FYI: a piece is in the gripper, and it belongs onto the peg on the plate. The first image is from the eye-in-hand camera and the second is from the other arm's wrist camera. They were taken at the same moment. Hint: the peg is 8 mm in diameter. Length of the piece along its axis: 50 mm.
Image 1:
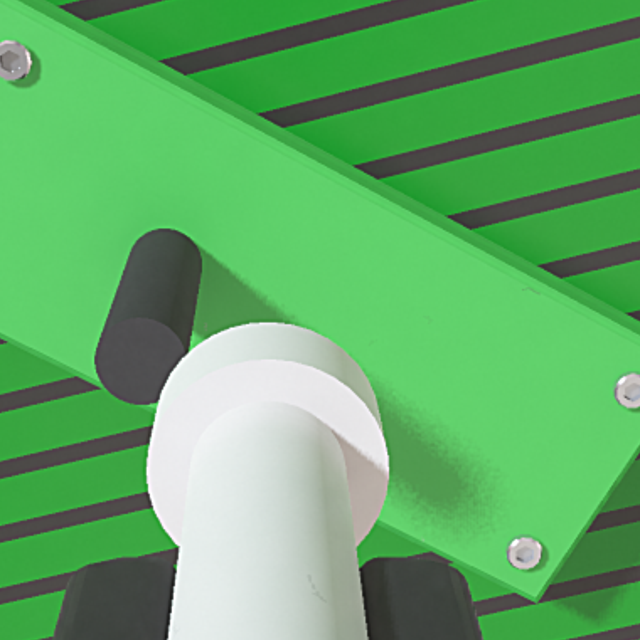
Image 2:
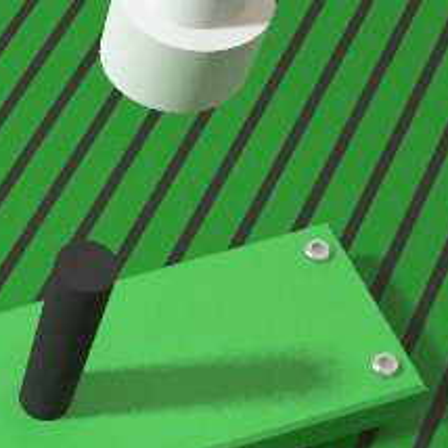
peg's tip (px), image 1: (140,361)
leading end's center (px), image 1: (267,428)
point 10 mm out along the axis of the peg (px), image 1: (130,401)
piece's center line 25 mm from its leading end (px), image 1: (267,589)
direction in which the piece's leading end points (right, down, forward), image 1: [0.00, -0.36, 0.93]
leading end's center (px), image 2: (173,58)
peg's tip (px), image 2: (86,265)
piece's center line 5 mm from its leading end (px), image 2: (186,20)
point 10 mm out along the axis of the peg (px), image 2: (103,213)
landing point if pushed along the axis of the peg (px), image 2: (124,202)
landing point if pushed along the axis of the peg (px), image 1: (267,331)

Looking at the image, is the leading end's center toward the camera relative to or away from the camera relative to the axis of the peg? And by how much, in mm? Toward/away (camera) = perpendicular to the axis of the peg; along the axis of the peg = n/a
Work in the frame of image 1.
toward, 4 mm

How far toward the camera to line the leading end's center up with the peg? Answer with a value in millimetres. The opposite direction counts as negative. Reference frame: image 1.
-4

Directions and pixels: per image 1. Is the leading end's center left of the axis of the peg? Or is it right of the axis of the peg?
right

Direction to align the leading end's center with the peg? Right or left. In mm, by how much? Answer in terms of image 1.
left, 11 mm
